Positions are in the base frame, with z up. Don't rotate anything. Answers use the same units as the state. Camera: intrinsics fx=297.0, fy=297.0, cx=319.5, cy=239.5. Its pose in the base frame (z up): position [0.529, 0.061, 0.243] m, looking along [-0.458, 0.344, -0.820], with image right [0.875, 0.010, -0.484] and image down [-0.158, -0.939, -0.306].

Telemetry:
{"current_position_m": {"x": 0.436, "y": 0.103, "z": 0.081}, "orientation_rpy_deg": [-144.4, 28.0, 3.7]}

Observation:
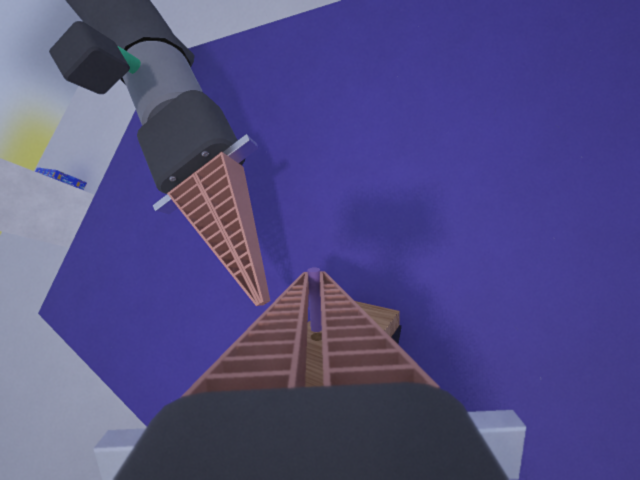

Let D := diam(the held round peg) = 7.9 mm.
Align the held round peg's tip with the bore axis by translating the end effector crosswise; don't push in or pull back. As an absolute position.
{"x": 0.436, "y": 0.103, "z": 0.081}
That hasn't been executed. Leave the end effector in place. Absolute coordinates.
{"x": 0.436, "y": 0.103, "z": 0.081}
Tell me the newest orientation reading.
[-144.4, 28.0, 3.7]
